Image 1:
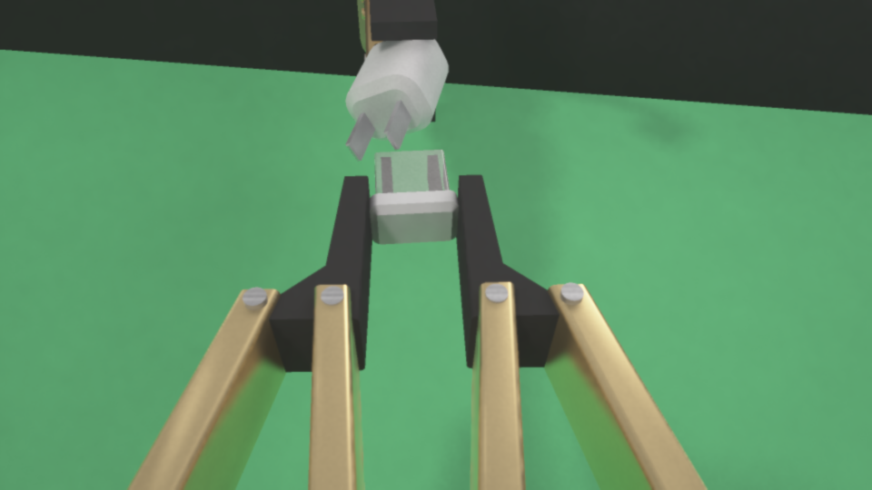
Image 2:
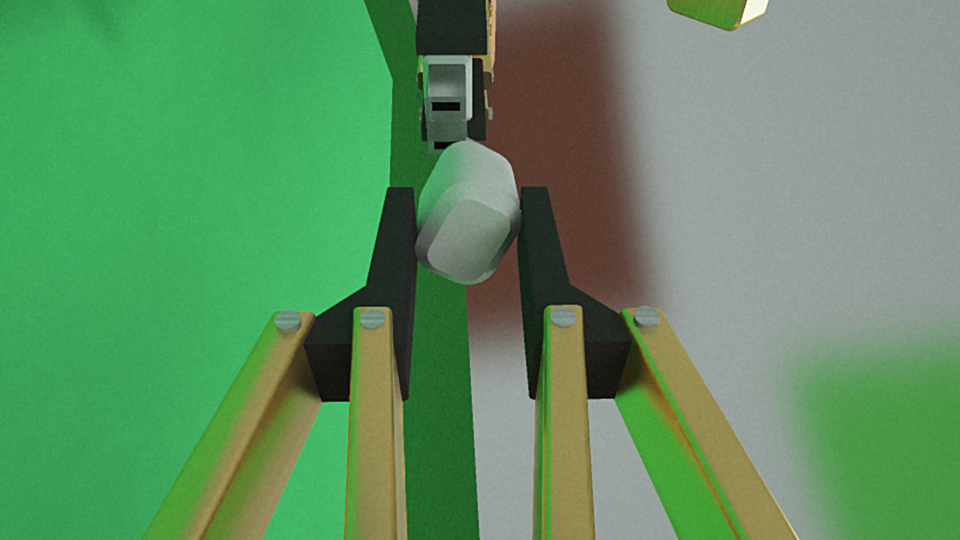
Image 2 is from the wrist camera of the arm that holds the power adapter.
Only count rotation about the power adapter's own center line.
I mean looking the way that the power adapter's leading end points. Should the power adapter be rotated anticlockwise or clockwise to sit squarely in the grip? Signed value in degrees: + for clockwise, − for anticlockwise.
-28
